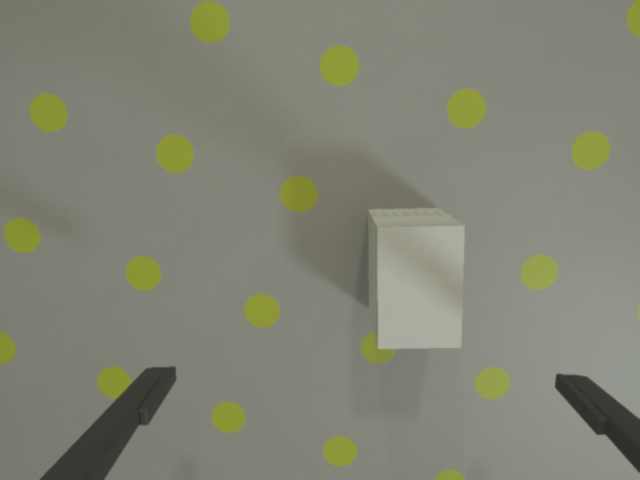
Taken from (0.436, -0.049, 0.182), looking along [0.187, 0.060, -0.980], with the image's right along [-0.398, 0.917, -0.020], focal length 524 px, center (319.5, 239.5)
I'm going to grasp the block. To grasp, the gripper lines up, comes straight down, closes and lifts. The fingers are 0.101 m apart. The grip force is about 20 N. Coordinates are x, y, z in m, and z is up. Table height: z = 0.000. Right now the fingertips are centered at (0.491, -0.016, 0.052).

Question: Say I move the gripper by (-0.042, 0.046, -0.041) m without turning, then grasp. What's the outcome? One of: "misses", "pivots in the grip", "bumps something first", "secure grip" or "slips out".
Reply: bumps something first

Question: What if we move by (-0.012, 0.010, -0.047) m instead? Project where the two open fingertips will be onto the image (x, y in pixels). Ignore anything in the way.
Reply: (252, 294) and (540, 299)

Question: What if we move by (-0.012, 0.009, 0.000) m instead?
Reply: (223, 348) and (606, 354)
